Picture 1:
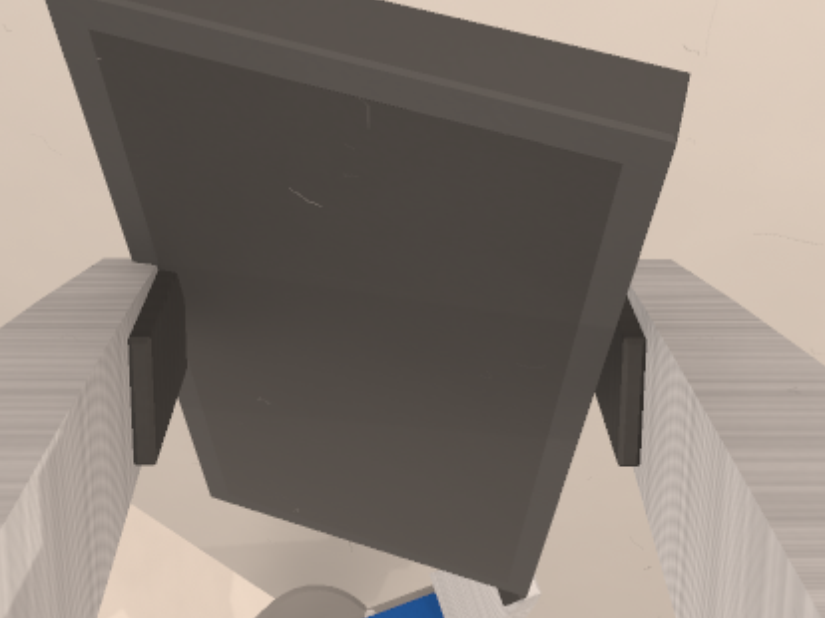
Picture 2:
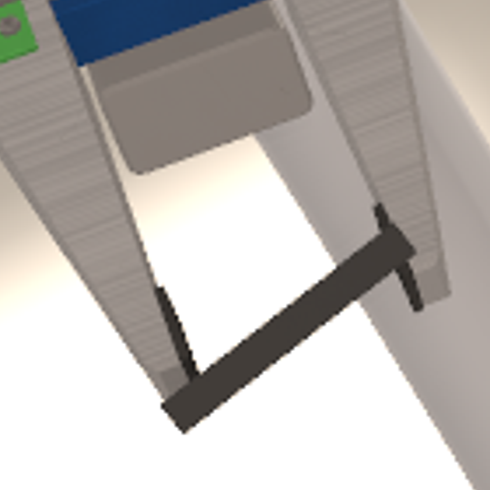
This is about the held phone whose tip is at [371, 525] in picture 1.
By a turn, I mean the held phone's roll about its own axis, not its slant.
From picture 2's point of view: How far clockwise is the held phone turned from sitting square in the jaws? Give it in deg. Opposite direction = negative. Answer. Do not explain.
-17

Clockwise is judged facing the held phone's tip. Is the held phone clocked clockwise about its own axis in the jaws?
No

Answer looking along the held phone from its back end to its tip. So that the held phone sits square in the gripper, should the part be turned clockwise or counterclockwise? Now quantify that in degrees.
Counterclockwise, 17 degrees
